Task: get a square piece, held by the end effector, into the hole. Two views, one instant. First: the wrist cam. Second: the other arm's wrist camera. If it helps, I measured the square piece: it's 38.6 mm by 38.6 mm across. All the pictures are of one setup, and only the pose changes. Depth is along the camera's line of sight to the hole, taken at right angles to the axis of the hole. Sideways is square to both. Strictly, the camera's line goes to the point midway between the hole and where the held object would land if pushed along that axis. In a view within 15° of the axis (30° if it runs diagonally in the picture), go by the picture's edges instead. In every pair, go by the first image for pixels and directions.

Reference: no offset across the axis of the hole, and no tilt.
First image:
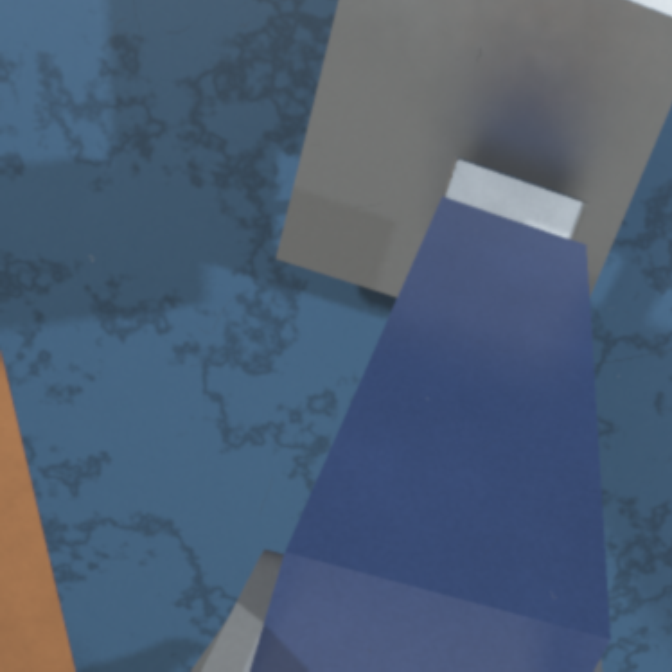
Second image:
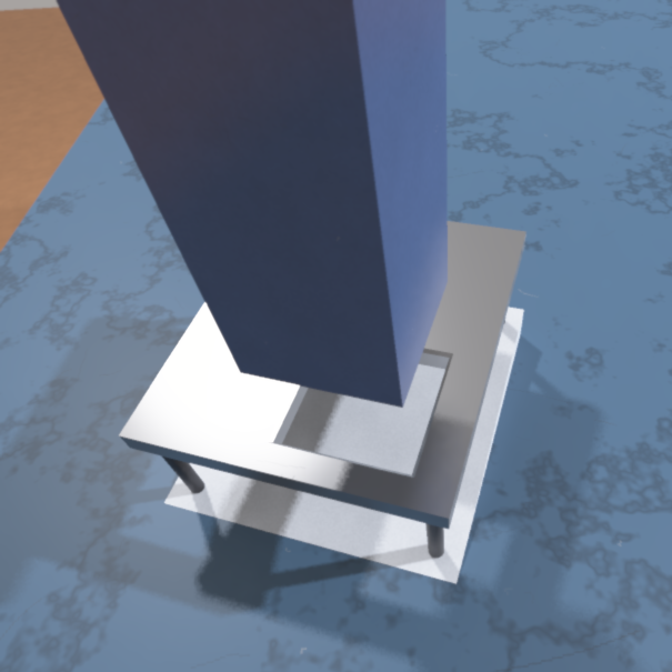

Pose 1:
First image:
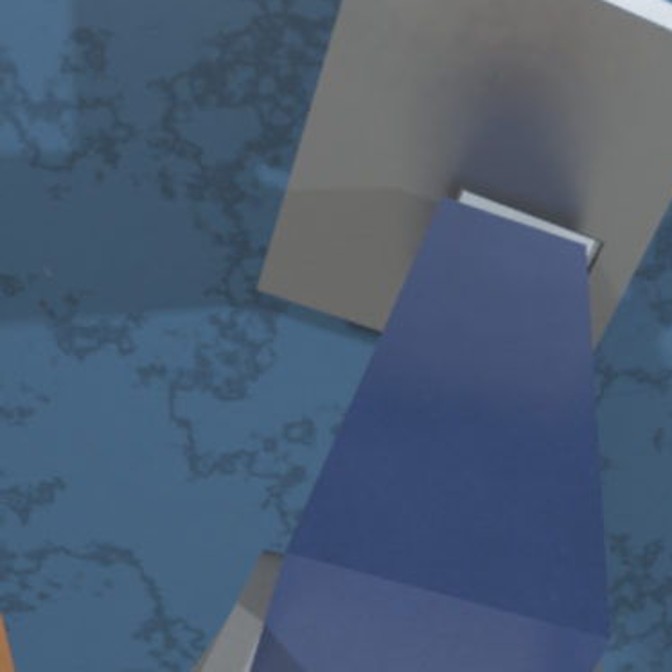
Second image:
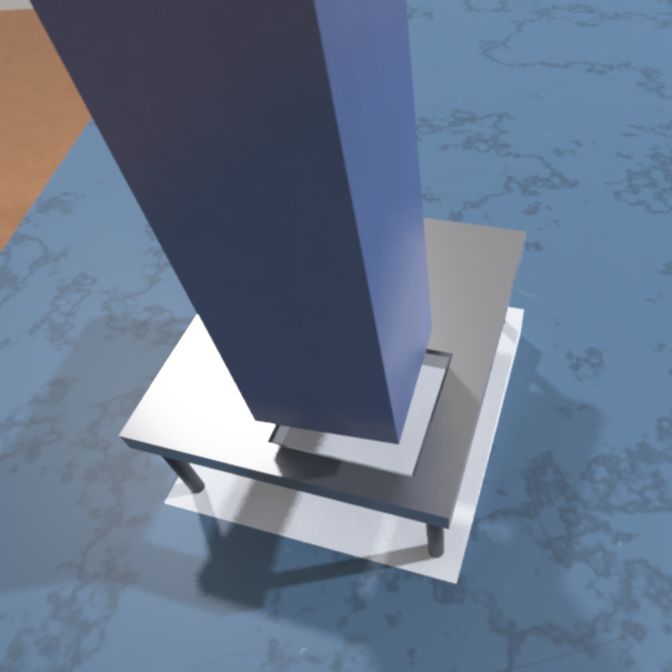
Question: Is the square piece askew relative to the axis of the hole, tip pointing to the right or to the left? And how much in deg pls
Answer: right, 2 degrees
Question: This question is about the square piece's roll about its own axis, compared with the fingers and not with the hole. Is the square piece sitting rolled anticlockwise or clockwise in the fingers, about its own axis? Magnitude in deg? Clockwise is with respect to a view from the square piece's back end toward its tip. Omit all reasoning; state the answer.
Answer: 0 degrees
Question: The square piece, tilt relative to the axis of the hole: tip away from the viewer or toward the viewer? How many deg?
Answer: away, 2 degrees
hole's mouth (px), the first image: (506, 279)
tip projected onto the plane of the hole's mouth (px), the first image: (493, 270)

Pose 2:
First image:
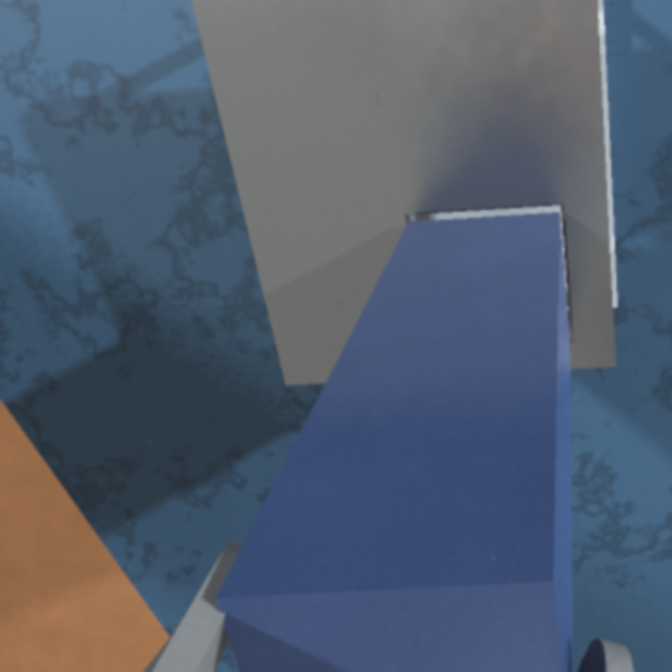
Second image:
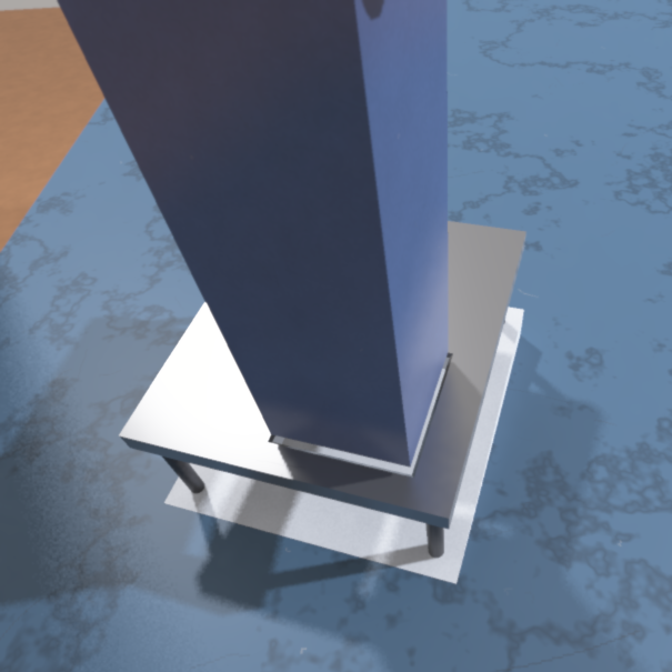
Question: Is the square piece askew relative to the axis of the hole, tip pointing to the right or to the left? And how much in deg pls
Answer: 0 degrees
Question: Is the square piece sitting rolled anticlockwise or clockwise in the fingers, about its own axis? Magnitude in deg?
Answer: anticlockwise, 24 degrees
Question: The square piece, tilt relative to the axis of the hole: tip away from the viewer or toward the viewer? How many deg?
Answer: 0 degrees
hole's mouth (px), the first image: (492, 280)
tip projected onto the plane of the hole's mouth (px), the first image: (492, 280)

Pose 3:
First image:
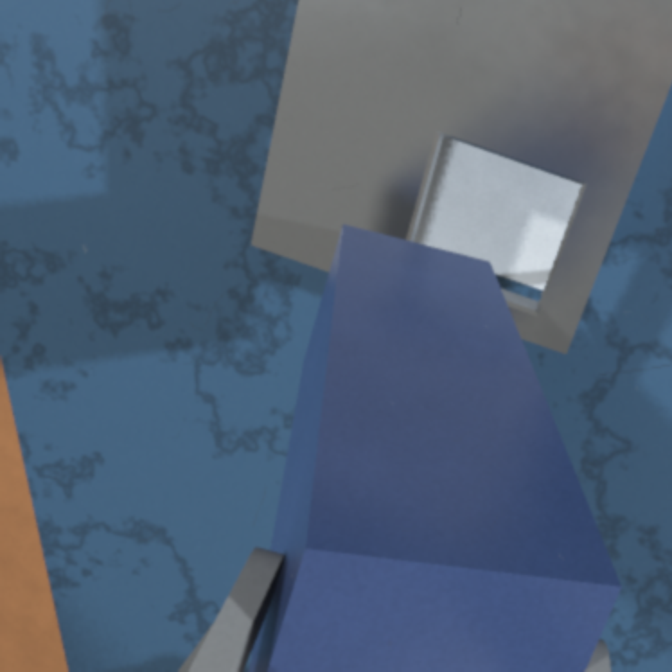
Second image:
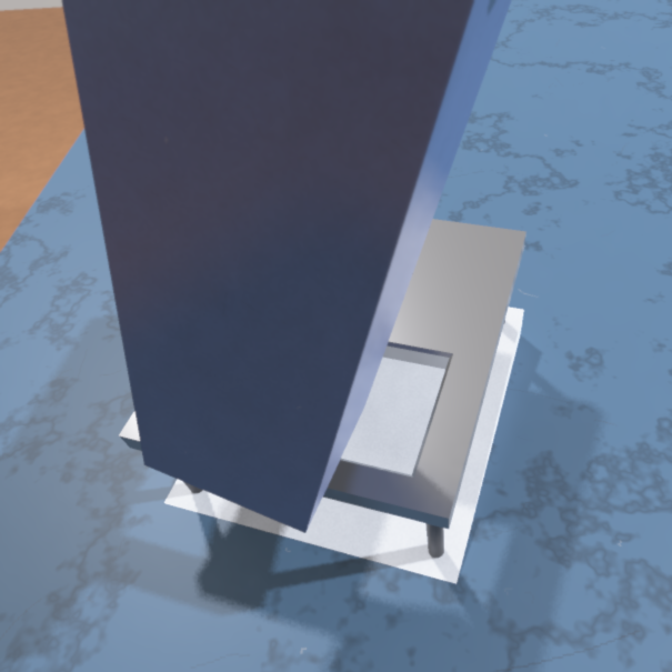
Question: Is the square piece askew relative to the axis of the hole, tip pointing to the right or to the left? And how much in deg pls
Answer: left, 15 degrees
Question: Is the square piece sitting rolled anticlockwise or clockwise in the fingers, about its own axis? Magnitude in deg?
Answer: anticlockwise, 1 degree
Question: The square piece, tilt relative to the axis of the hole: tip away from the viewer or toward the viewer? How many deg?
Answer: away, 12 degrees
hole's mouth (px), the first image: (489, 227)
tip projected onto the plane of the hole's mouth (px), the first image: (412, 288)

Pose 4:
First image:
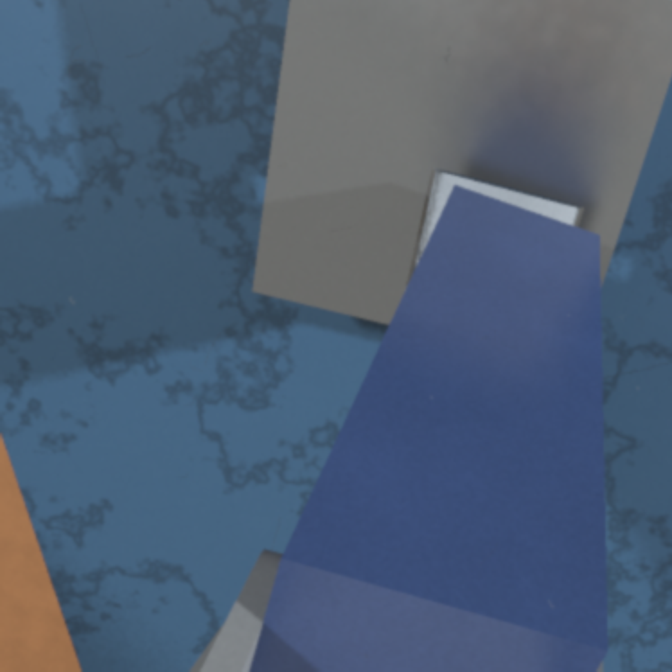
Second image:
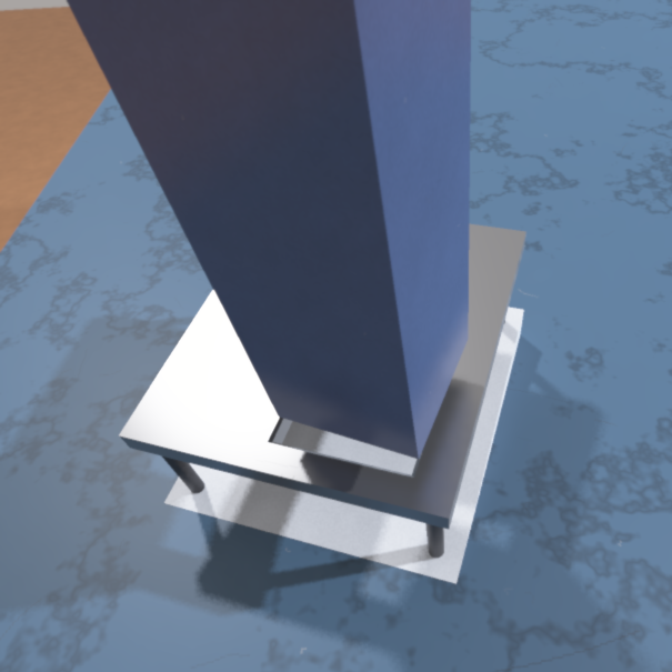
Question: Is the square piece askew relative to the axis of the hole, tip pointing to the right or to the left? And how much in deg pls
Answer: right, 1 degree
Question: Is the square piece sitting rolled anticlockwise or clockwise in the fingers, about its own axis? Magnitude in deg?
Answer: 0 degrees
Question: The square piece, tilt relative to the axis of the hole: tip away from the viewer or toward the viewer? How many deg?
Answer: toward, 1 degree
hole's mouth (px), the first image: (490, 256)
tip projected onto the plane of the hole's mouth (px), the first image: (507, 257)
